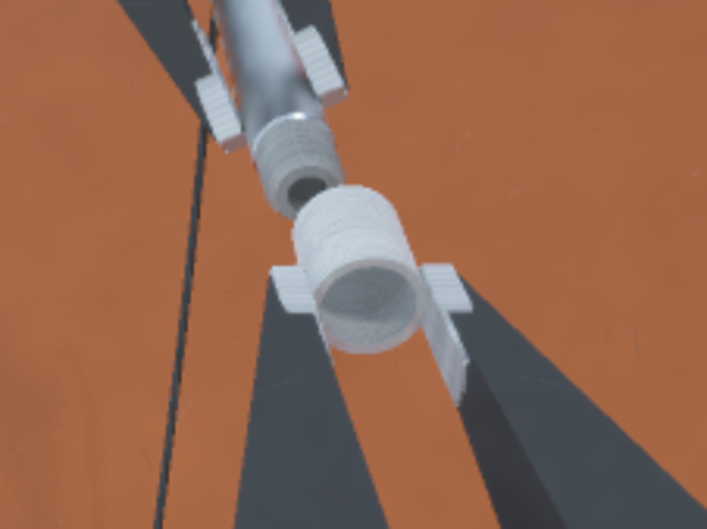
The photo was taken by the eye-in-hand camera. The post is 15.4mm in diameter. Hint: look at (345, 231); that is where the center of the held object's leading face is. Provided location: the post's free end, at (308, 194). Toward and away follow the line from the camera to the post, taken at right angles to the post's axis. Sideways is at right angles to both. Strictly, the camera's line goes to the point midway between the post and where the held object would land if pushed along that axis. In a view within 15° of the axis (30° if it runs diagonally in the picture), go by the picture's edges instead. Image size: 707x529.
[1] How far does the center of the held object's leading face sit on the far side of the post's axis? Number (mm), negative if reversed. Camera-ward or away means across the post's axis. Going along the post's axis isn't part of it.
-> 6.8
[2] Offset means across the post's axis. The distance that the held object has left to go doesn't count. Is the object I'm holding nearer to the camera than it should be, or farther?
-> It's farther than it should be.
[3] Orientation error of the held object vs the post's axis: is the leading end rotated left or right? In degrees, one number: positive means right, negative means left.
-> 2
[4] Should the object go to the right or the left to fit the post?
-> It should go to the left.
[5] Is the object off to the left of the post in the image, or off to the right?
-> It's off to the right.
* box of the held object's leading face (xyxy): [292, 185, 398, 275]
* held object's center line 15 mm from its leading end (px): (358, 274)
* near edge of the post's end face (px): (298, 168)
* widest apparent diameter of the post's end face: 66 px
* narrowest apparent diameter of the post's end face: 56 px
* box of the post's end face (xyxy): [275, 166, 340, 222]
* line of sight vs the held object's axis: 31°
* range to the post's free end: 23.3 cm
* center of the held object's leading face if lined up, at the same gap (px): (312, 208)
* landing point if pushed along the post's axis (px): (339, 216)
